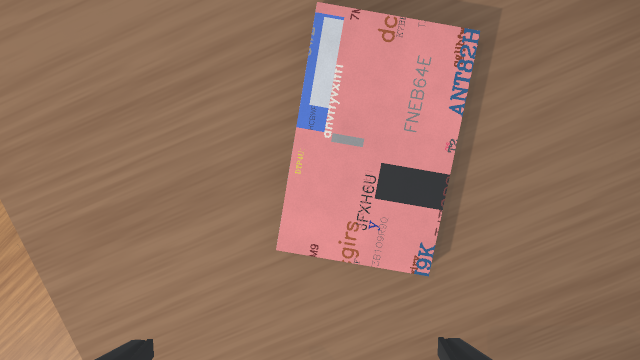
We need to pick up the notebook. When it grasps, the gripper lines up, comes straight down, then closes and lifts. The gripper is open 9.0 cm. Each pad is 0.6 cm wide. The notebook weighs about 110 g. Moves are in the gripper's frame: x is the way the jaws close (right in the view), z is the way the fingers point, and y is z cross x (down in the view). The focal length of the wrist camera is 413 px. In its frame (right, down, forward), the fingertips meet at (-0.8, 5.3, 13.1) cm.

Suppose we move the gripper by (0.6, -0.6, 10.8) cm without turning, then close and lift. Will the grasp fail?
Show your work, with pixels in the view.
Open fingertips: (240, 241) and (396, 239)
Their height above the table: 0.8 cm
Way in: a finger hits the notebook at (398, 236).
Answer: Yes
